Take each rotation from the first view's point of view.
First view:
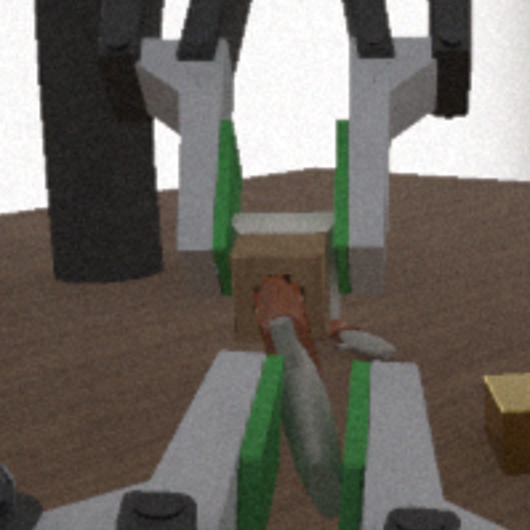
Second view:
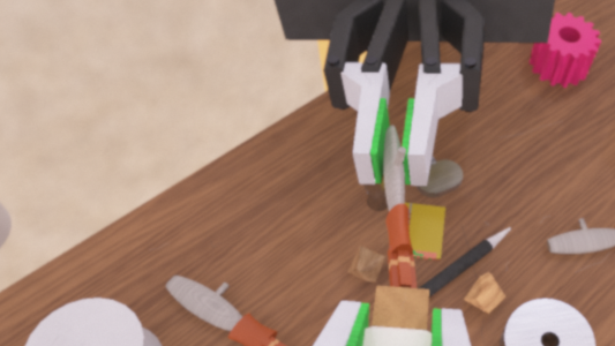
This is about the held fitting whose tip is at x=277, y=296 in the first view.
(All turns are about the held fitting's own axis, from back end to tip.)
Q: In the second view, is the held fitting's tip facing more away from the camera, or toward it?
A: toward

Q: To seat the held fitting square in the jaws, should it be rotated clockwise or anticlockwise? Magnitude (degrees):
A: 18° clockwise
